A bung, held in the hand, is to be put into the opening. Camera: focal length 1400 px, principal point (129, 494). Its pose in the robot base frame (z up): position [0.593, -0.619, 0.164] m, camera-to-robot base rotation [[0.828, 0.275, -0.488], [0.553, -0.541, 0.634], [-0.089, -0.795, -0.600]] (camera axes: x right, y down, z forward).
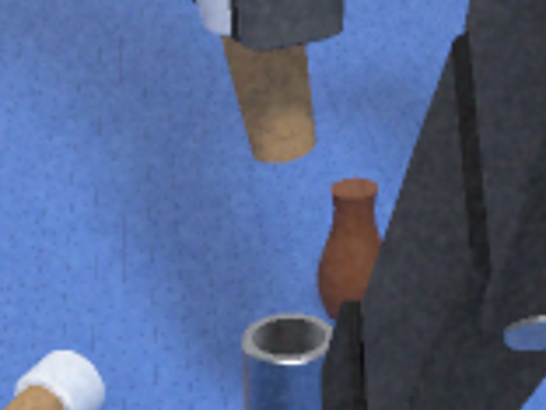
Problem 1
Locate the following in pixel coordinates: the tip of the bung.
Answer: (284, 147)
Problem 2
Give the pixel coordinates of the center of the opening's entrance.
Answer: (288, 336)
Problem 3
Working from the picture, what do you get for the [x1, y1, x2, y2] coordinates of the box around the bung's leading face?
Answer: [252, 131, 316, 163]
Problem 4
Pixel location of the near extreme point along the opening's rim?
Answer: (289, 356)
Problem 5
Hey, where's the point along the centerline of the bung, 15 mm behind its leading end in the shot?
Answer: (269, 68)
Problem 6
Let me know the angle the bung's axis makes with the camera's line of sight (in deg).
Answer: 63°
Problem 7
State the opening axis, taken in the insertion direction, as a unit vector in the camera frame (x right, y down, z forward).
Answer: [0.09, 0.79, 0.60]
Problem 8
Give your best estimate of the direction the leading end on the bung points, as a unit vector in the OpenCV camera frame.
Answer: [0.24, 0.74, 0.62]
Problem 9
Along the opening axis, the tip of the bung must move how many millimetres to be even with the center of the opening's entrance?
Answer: 39 mm
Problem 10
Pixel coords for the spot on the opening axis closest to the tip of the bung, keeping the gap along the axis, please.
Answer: (284, 146)
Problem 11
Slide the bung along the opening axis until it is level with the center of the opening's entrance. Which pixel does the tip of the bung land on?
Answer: (288, 337)
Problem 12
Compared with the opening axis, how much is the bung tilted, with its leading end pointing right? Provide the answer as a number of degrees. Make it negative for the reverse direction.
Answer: +9
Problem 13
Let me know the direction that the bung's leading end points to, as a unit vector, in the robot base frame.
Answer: [0.10, 0.13, -0.99]
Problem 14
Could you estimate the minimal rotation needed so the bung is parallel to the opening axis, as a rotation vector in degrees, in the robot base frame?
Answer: [-7, 6, 0]
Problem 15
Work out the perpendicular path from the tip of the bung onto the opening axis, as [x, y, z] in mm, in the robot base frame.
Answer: [-0.1, 0.1, 0.0]
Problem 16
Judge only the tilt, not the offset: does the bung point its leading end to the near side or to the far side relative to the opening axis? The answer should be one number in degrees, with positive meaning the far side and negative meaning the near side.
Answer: +4
